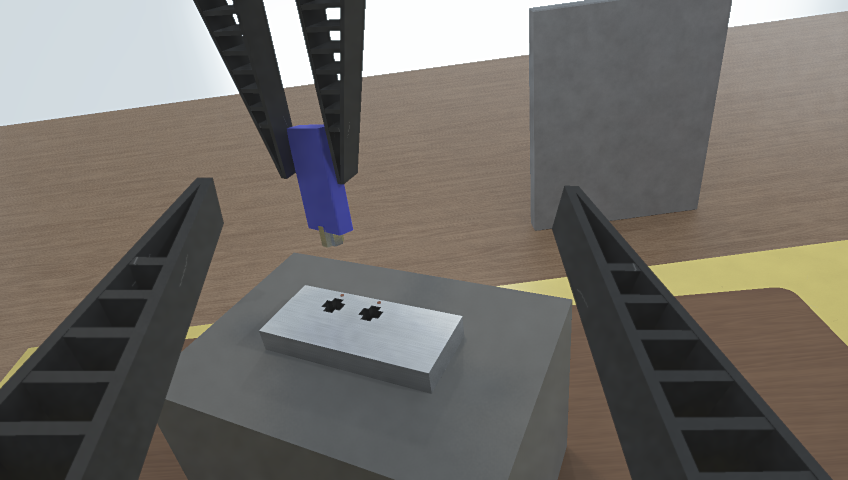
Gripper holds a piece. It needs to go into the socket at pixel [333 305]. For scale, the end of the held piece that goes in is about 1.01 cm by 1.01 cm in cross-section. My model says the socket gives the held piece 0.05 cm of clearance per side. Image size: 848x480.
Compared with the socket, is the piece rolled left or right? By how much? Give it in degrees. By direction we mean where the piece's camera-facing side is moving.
Left, 20 degrees
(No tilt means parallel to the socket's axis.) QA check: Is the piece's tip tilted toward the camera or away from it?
The tip is tilted 11° toward the camera.
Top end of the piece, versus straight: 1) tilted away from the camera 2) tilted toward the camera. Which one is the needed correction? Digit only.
2
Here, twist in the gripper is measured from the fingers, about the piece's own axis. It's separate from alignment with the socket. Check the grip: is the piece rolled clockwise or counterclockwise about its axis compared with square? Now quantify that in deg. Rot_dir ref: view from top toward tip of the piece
Clockwise, 20 degrees
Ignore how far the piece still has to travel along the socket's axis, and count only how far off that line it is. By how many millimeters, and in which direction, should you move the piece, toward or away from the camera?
9 mm toward the camera
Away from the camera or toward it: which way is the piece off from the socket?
away
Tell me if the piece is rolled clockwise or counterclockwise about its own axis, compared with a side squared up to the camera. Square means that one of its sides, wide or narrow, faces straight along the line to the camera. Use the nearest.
Counterclockwise
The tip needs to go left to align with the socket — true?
Yes
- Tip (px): (333, 243)
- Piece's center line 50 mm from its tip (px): (311, 141)
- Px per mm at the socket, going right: 2.0
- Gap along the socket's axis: 29 mm
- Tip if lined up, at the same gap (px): (321, 256)
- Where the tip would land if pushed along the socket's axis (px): (344, 291)
